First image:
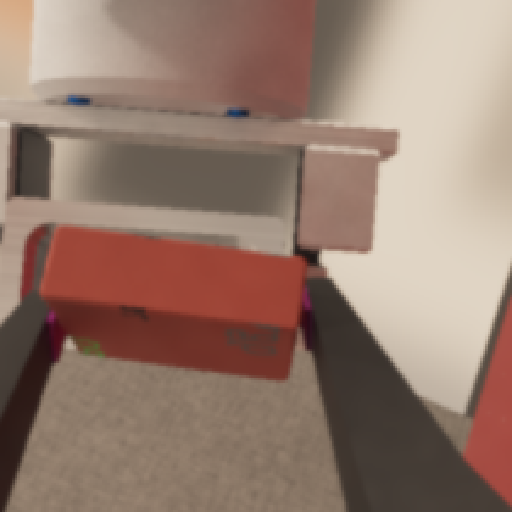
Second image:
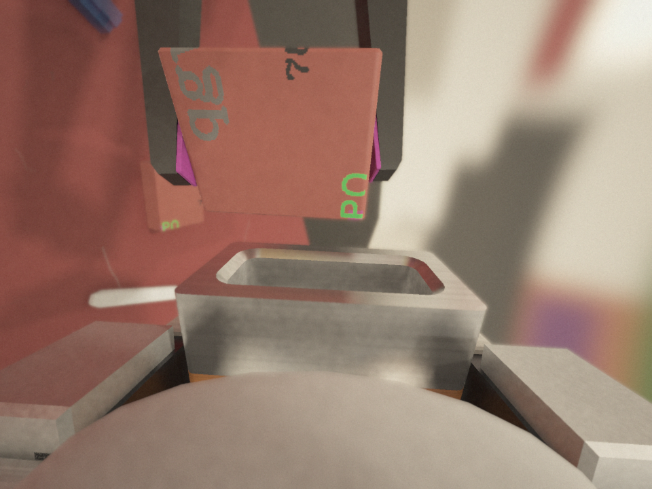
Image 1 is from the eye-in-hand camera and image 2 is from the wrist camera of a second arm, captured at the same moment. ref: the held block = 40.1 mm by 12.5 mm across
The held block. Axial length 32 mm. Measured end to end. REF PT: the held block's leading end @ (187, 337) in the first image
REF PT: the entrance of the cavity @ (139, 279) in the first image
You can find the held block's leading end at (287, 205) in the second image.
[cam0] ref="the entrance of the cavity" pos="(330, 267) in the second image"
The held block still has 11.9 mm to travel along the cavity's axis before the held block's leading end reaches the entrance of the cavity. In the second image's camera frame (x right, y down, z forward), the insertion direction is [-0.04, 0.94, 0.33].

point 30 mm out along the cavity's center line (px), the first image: (111, 262)
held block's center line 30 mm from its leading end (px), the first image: (176, 281)
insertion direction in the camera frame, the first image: [-0.02, 0.08, 1.00]
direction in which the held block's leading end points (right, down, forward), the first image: [-0.06, 0.34, 0.94]
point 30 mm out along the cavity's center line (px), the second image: (337, 127)
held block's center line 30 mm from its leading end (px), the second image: (275, 65)
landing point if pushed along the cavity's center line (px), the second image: (287, 248)
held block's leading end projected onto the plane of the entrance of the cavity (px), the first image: (194, 339)
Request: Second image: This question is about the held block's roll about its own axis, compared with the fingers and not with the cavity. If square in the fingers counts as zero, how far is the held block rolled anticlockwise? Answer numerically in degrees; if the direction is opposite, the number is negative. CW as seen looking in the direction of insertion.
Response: -11
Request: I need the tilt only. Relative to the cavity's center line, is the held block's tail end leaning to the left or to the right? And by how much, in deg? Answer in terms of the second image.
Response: left, 3 degrees
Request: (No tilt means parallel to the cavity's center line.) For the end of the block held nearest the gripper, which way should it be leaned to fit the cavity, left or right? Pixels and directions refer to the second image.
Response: right
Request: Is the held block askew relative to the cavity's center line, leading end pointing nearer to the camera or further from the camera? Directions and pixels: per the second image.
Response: further
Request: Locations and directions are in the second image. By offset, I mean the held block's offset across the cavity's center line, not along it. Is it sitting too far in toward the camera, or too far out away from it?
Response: Too far out away from it
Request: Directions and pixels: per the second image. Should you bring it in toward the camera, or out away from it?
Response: In toward the camera
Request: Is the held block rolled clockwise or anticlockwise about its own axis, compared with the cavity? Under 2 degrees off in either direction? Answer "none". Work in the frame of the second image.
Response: clockwise
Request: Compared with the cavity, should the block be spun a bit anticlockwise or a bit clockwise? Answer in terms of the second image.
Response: anticlockwise
